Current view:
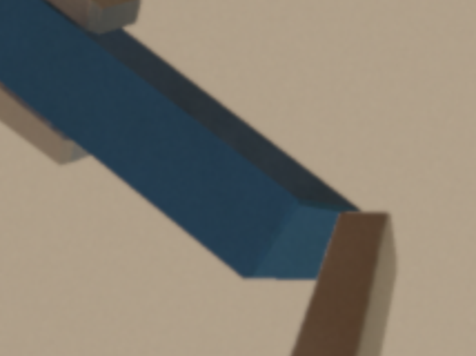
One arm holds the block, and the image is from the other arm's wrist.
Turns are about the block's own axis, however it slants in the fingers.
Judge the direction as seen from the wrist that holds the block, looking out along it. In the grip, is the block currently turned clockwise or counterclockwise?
counterclockwise

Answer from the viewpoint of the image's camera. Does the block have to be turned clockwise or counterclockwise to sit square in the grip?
counterclockwise

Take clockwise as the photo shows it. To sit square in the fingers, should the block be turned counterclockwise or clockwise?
counterclockwise

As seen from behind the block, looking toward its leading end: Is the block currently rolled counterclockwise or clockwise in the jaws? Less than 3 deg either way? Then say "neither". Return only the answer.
counterclockwise
